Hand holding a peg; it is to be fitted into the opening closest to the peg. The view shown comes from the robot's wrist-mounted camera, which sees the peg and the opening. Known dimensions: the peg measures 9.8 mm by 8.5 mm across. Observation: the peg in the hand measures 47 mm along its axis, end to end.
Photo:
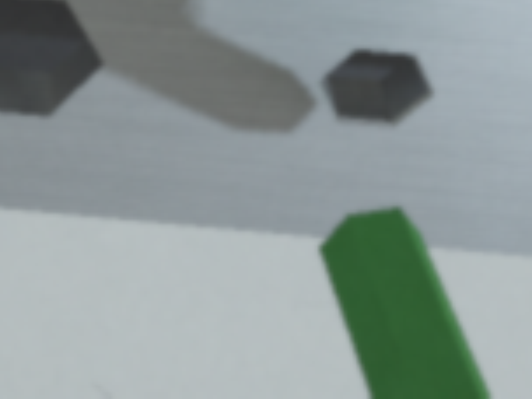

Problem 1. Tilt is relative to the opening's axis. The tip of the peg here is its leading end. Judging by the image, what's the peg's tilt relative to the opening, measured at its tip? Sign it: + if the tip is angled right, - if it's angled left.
-9°
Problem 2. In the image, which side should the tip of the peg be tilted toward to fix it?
Right
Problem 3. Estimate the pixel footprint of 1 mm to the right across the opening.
10.4
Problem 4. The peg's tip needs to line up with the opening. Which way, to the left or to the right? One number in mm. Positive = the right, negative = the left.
4
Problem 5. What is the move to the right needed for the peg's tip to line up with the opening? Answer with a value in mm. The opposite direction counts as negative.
4
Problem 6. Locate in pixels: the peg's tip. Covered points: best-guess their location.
(369, 239)
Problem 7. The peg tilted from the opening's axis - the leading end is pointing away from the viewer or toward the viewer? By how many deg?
Toward, 4 deg
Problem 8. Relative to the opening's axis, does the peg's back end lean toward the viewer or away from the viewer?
Away
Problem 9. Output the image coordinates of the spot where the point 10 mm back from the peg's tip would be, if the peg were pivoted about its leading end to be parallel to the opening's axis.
(394, 351)
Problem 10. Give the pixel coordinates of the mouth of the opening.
(374, 89)
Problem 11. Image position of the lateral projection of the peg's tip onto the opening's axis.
(401, 193)
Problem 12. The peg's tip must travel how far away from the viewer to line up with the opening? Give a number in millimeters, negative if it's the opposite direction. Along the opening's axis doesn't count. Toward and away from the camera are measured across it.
-6
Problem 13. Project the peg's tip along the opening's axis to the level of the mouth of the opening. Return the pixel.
(345, 133)
